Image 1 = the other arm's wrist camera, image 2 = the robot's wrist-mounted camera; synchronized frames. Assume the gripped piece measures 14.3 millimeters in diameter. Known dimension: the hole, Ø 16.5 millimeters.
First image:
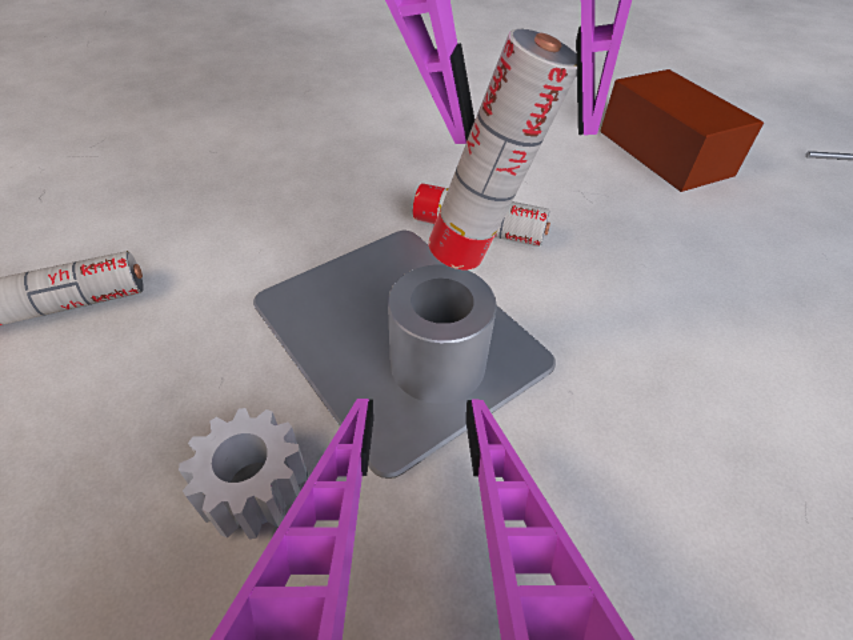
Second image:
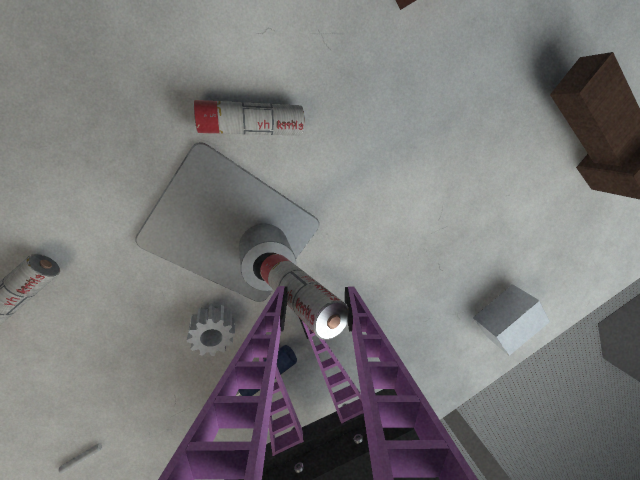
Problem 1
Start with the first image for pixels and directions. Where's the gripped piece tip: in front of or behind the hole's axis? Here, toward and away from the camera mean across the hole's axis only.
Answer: Behind

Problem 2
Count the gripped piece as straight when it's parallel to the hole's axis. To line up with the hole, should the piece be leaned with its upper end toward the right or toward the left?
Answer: Its upper end should be leaned toward the left.

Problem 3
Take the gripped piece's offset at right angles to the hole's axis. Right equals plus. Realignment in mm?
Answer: -2.3 mm
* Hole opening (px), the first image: (442, 300)
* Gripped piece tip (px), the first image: (455, 250)
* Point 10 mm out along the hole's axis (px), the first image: (444, 271)
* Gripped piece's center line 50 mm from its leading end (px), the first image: (546, 46)
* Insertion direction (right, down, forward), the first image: [-0.02, 0.67, 0.74]
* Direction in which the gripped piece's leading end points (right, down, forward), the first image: [-0.29, 0.64, 0.71]
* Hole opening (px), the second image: (269, 267)
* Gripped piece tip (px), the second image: (274, 268)
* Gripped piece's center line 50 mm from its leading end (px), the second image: (332, 320)
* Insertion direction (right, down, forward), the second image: [-0.27, -0.37, 0.89]
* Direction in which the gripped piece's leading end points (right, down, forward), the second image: [-0.51, -0.27, 0.82]
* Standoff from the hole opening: 12.6 mm
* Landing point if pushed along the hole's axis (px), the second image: (271, 257)
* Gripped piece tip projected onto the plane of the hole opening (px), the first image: (452, 286)
